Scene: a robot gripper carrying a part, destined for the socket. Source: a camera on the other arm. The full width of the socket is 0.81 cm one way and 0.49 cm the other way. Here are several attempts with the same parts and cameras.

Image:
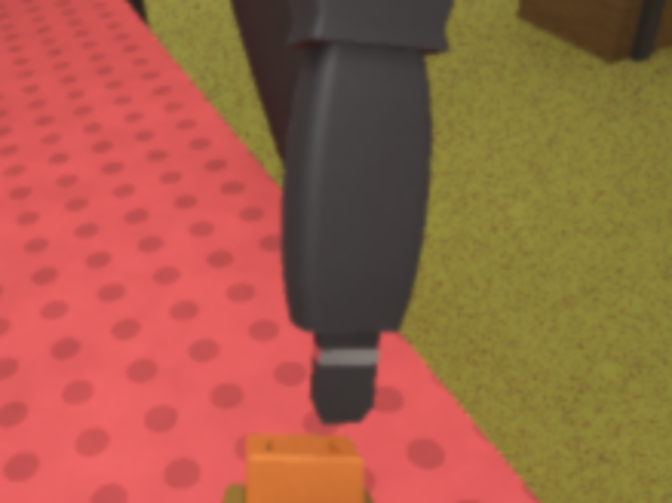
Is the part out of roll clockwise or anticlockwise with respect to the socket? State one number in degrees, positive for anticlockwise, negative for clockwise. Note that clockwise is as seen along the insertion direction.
15
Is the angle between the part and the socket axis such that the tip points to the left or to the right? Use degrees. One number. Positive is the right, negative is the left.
-3
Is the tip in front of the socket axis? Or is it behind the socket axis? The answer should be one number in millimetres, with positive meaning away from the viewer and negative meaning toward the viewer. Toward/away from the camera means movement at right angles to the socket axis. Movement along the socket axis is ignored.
6.6
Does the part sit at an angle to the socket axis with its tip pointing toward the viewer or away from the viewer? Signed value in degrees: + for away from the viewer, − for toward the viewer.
5
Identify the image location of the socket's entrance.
[301, 444]

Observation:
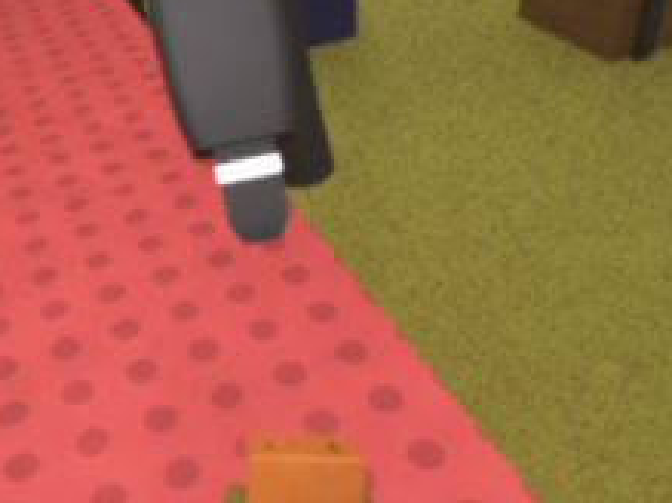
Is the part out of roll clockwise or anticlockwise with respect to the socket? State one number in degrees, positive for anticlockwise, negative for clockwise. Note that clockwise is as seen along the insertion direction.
0
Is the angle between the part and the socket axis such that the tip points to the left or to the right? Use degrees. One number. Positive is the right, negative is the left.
13
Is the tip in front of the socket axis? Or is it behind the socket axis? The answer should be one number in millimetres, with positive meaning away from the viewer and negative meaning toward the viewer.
4.6
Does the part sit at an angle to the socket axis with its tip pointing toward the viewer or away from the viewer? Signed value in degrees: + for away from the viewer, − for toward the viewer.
-8
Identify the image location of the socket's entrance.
[301, 444]

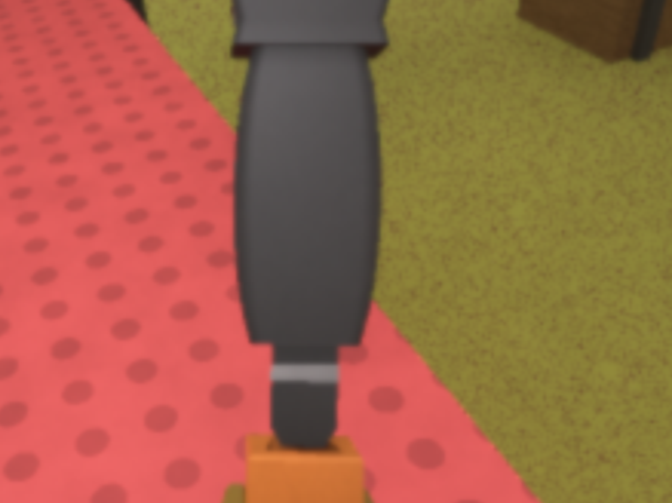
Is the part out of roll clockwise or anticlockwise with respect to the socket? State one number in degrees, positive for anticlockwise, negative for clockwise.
0
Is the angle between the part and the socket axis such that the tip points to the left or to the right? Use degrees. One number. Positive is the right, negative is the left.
0
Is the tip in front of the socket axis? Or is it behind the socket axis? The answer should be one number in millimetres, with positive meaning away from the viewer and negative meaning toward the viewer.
0.0
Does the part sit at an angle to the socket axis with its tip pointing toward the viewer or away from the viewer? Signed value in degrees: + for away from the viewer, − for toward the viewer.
0
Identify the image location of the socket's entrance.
[301, 444]

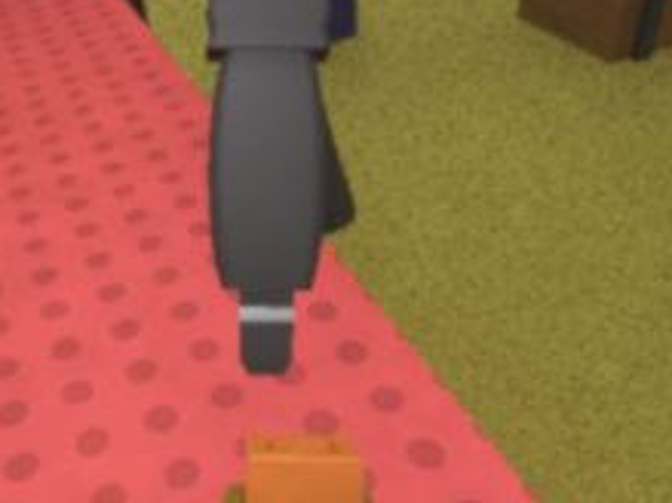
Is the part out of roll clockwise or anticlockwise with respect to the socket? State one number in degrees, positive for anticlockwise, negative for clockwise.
0
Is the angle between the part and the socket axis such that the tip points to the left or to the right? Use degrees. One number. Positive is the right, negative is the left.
0
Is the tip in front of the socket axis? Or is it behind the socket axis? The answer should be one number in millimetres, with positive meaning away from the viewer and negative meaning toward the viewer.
17.8
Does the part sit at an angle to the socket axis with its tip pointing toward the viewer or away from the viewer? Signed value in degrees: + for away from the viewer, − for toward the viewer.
-2
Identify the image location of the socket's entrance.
[301, 444]

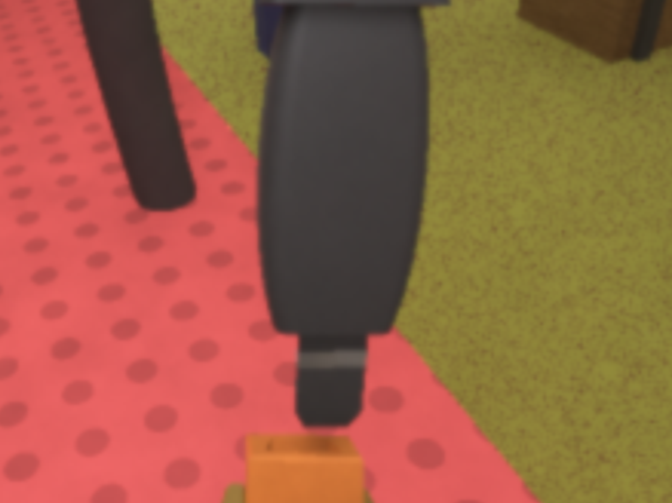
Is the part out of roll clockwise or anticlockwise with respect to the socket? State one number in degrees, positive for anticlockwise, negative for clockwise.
6
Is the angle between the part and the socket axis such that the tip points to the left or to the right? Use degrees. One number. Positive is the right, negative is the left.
-2
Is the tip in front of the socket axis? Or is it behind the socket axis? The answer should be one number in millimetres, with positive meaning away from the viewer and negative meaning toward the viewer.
-1.6
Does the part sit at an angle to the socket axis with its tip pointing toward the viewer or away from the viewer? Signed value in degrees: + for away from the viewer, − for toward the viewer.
14
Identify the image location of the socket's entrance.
[301, 444]

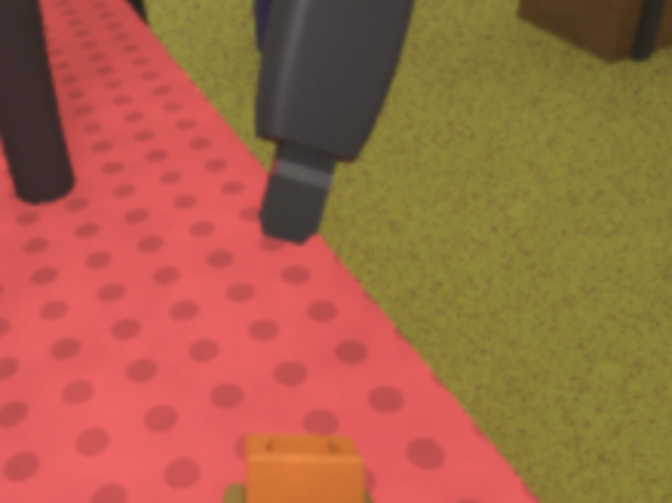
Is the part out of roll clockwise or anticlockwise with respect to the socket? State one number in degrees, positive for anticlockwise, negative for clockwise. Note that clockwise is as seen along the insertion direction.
20
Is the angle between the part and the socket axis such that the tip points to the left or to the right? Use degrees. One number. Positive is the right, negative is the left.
-14
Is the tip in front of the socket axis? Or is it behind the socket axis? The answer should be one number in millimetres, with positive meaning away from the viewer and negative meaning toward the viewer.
8.5
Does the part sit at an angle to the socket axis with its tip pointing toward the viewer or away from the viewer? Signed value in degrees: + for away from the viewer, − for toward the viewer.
-2
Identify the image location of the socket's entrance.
[301, 444]
